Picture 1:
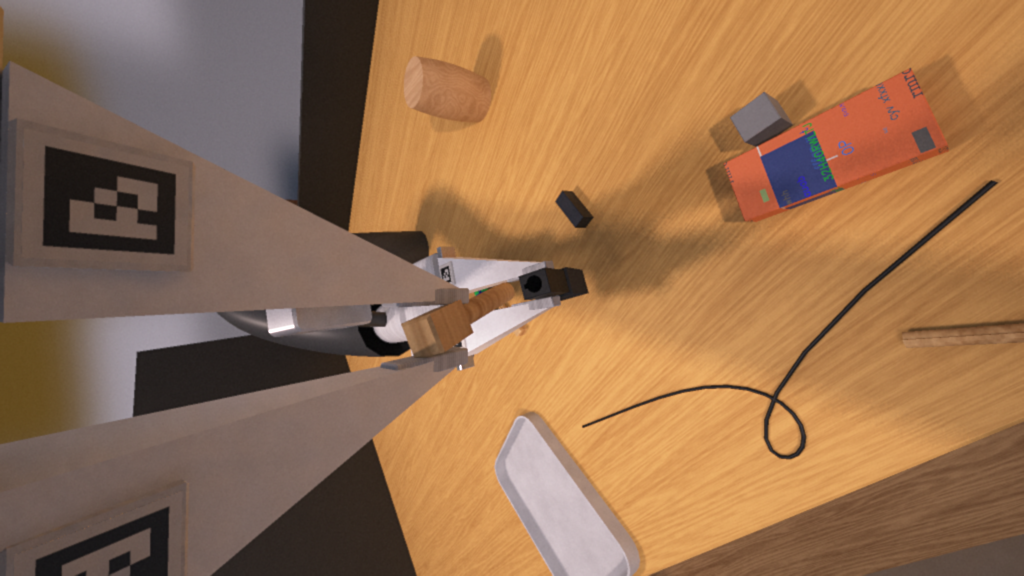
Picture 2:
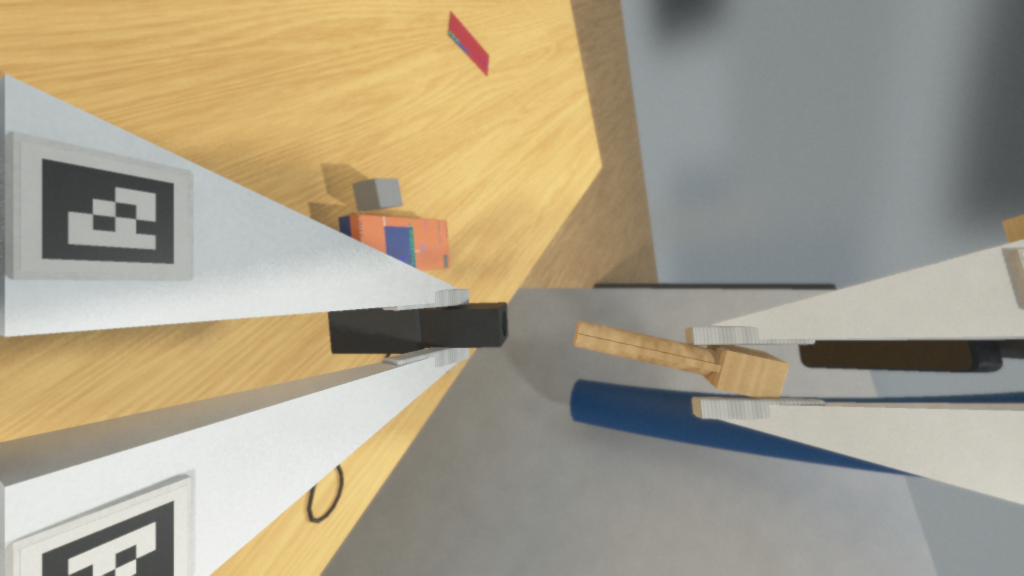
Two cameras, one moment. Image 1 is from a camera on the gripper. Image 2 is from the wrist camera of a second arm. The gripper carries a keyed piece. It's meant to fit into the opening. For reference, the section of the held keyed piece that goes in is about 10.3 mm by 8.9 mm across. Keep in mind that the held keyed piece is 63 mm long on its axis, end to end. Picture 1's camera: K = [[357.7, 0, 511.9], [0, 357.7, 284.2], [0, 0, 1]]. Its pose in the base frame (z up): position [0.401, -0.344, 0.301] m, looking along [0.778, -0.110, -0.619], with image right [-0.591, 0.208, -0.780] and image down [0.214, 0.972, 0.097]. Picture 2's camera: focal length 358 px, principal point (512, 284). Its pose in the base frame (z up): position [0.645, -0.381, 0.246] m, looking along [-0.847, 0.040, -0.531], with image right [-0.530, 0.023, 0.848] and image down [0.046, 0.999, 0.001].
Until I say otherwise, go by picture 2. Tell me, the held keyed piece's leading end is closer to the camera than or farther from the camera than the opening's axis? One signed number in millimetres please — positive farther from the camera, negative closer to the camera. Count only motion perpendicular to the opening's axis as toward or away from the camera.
-3.1

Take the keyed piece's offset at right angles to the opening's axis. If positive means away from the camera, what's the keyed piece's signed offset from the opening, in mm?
-3.1 mm

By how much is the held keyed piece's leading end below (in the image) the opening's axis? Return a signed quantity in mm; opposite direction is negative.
3.8

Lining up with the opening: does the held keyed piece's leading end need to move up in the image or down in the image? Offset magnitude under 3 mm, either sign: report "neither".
Up

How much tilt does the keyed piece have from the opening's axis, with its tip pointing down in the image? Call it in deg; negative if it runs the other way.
-13

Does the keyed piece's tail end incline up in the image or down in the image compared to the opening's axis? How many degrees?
Down, 13°

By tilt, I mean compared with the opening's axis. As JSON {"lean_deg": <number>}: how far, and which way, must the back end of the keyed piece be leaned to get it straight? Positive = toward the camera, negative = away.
{"lean_deg": 3}

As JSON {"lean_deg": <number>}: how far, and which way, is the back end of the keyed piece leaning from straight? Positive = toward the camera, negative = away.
{"lean_deg": -3}
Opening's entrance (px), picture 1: (534, 283)
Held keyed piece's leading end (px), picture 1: (505, 291)
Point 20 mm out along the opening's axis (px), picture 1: (516, 283)
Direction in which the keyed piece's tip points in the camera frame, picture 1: [0.40, -0.21, 0.89]
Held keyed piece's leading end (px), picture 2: (576, 333)
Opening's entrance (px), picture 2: (504, 323)
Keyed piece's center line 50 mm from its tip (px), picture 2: (731, 367)
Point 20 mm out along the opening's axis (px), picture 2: (561, 322)
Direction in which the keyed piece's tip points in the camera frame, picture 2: [-0.97, -0.20, 0.11]
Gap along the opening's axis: 25.1 mm
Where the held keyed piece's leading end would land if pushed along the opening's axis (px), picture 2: (503, 334)
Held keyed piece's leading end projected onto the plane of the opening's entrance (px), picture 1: (529, 291)
